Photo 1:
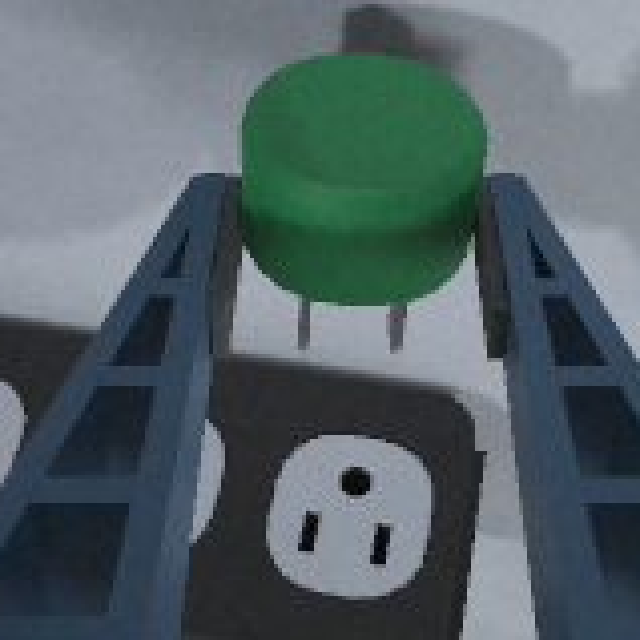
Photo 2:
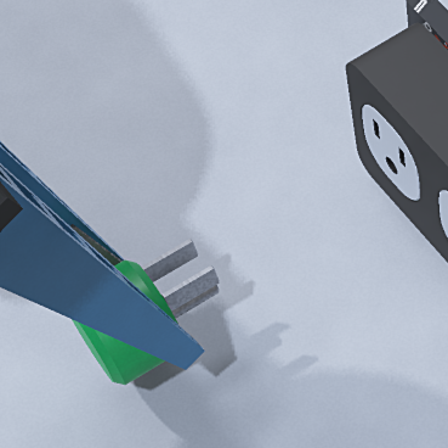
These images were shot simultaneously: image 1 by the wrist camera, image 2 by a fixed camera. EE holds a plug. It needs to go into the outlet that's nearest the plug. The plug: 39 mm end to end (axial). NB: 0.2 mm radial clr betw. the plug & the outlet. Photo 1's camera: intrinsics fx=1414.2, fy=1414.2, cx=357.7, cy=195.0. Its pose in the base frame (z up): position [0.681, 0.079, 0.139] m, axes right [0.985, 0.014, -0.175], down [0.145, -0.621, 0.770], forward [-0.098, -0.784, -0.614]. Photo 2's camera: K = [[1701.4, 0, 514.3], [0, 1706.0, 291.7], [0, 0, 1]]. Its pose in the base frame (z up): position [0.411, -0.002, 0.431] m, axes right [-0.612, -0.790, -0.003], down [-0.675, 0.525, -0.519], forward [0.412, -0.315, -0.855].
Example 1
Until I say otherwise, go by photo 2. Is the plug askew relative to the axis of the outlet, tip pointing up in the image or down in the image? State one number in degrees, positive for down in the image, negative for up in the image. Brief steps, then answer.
Tip at (210, 271)
30 mm back along its center line: (116, 327)
If it were straight, that would be at (117, 328)
The difference has a component of 2.3 px up in the image
At about 3.67 px/mm, that's 2.3 / 3.67 = 0.6 mm
Its back end leans asin(0.6 / 30) = 1° that way, so its tip points down in the image
So: 1
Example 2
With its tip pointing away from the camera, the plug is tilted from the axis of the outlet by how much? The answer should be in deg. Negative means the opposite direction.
-2
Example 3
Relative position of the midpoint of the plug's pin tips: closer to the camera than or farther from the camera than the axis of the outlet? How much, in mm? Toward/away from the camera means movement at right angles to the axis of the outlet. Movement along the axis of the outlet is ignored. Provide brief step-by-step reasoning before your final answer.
Photo 2: tip at (210, 271), outlet at (390, 153)
Photo 1: tip at (349, 302), outlet at (350, 511)
Let g be the gap along the axis, d the offset away from photo 2's camera, and s the offset downward in photo 2
s ≈ 1.7 mm
In photo 2 it looks 60.1 mm out along the axis: 0.95 g + 0.3 d = 60.1
In photo 1 it looks -0.8 mm across the axis (right is positive): 0.66 d - 0.75 s = -0.8
Solving: g = 63.0 mm, d = 0.7 mm
So: 0.7 mm farther
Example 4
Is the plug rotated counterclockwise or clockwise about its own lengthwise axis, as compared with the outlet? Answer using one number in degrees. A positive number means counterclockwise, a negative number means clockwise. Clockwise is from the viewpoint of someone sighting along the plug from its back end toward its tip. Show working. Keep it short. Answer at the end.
Across its tip, its midline runs from (198, 256) to (222, 286)
Matched to the outlet, that would run from (197, 254) to (223, 289)
So it's rolled about 10° counterclockwise
So: 10
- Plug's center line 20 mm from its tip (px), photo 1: (357, 214)
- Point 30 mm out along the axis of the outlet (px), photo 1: (352, 427)
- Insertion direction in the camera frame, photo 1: [-0.01, 0.62, 0.78]
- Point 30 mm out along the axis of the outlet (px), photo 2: (304, 206)
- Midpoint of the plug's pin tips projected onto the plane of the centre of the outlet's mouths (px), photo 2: (392, 159)
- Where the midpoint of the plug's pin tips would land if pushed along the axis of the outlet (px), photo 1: (346, 502)
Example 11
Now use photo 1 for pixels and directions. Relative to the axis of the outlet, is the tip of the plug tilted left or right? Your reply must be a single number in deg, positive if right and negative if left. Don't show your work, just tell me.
-2
